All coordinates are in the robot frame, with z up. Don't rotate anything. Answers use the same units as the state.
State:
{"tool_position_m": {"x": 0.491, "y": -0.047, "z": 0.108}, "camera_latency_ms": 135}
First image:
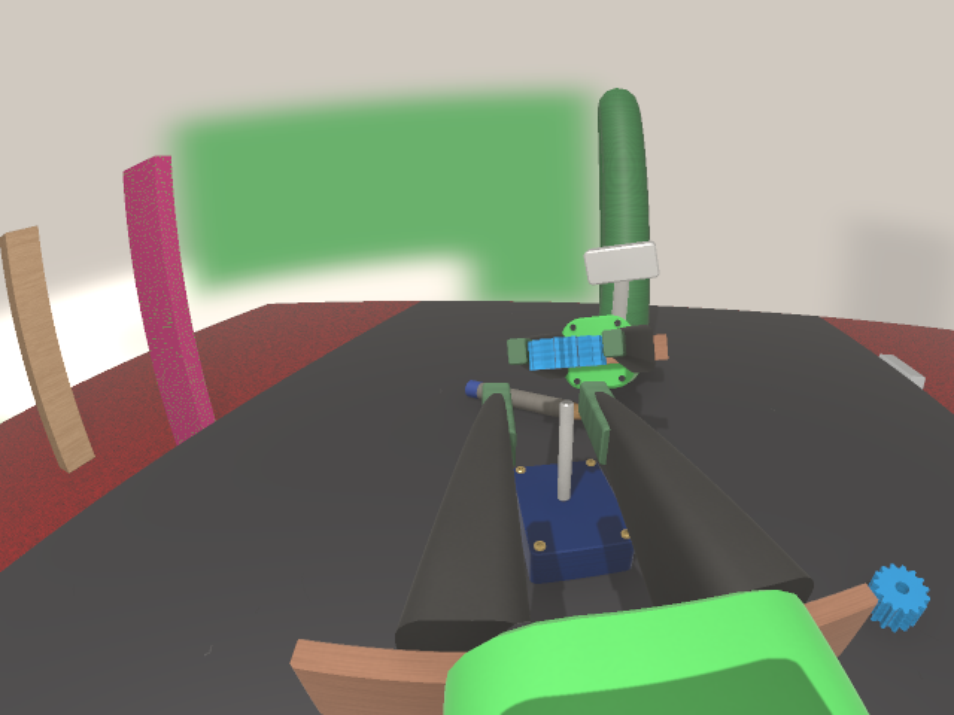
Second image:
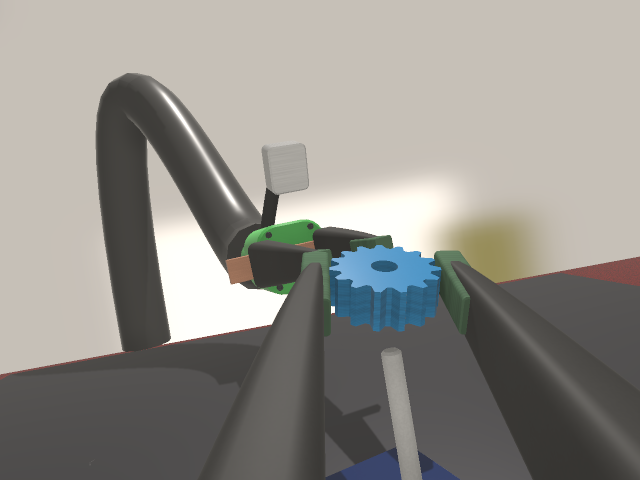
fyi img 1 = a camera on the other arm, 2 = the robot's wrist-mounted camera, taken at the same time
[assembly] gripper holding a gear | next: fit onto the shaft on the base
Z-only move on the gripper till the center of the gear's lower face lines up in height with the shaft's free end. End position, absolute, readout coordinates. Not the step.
{"x": 0.491, "y": -0.047, "z": 0.089}
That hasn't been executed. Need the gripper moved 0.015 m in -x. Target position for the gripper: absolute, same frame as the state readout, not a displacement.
{"x": 0.476, "y": -0.047, "z": 0.108}
